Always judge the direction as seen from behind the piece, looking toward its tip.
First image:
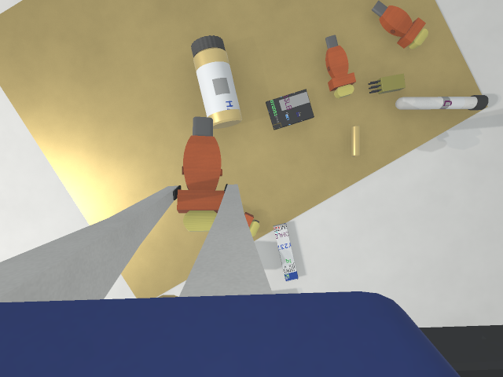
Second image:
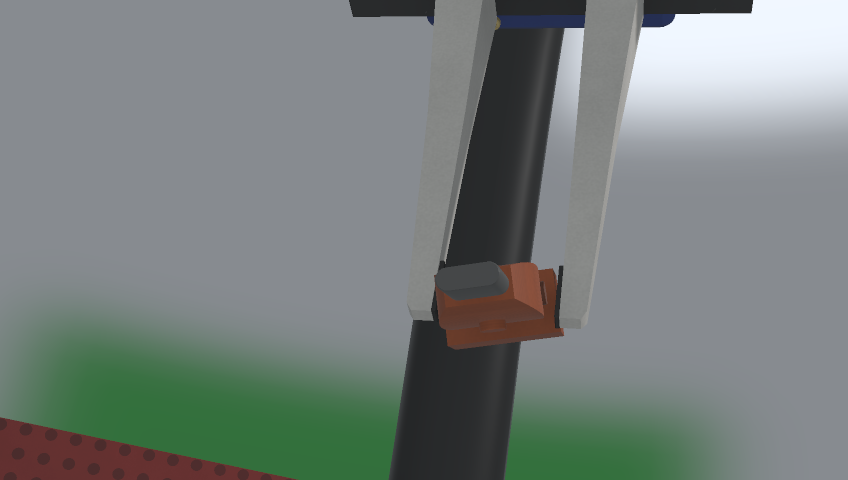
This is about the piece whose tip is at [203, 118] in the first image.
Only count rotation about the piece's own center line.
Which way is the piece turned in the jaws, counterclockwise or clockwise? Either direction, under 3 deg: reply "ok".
clockwise

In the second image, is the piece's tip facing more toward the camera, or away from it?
toward
